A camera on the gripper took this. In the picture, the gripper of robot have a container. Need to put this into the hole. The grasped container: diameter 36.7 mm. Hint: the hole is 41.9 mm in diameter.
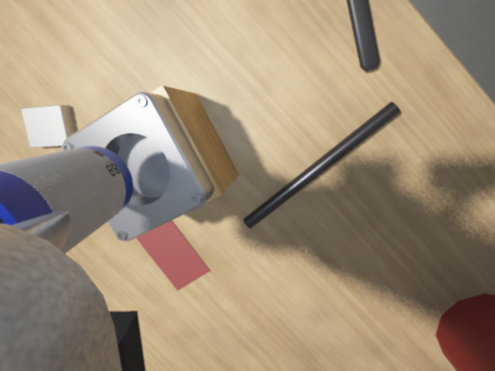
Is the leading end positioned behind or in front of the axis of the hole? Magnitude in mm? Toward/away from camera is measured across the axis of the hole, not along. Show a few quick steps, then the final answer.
Leading end at [98, 181], hole at [134, 170]
Gap along the axis ≈ 21.2 mm
Pushed straight in, it lands at [122, 173]
Its miss has a component of 12.8 px away from the viewer
Scale that way ≈ 1.58 px/mm
Offset = 12.8 / 1.58 = 8.1 mm
=> Behind, 8.1 mm

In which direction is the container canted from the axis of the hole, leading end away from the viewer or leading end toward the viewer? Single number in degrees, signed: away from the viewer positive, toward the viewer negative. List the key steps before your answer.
Leading end at [98, 181]
50 mm back along its center line: [20, 217]
If it were straight, that would be at [3, 214]
The difference has a component of 13.6 px toward the viewer
At about 2.41 px/mm, that's 13.6 / 2.41 = 5.6 mm
Its back end leans asin(5.6 / 50) = 6° that way, so its leading end points away from the viewer
=> 6

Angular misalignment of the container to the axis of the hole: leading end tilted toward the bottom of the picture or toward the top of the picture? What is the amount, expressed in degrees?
Up, 3 degrees
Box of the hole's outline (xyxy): [100, 133, 169, 205]
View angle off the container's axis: 31 degrees
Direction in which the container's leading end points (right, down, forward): [0.02, -0.25, 0.97]
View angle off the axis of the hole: 31 degrees
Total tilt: 7 degrees
